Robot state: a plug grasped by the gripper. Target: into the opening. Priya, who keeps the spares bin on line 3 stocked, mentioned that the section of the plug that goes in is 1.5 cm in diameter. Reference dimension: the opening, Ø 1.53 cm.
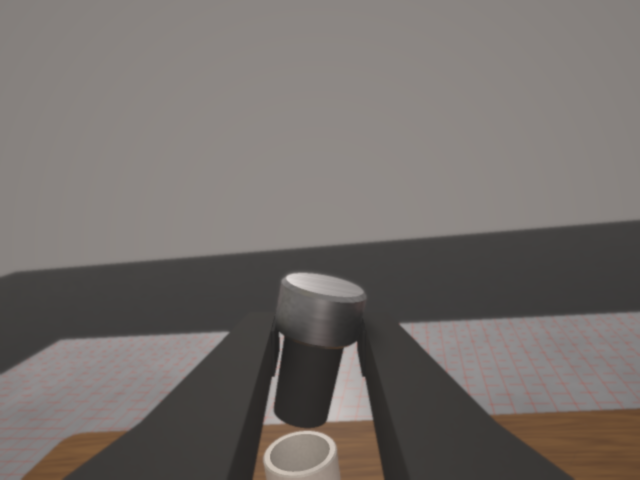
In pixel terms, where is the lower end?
(300, 412)

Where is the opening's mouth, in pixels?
(299, 451)

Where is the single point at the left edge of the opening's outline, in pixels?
(269, 457)

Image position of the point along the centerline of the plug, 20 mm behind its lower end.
(314, 338)

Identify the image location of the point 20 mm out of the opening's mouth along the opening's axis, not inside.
(289, 379)

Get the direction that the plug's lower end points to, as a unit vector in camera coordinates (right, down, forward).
[-0.18, 0.97, 0.17]

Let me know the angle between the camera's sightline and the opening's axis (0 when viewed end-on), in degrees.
56°

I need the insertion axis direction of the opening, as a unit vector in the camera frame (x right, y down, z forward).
[0.12, 0.97, 0.20]

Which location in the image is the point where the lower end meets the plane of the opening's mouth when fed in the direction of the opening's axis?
(305, 446)

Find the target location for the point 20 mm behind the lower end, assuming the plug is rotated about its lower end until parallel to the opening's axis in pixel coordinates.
(290, 339)

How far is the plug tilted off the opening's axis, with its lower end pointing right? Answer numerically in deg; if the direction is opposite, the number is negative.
-17

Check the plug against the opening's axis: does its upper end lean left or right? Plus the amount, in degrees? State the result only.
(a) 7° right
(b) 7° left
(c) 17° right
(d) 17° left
c

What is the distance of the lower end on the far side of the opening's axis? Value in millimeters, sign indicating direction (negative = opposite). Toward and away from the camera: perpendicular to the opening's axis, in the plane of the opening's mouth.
2

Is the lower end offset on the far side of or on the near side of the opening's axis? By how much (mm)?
far side, 2 mm
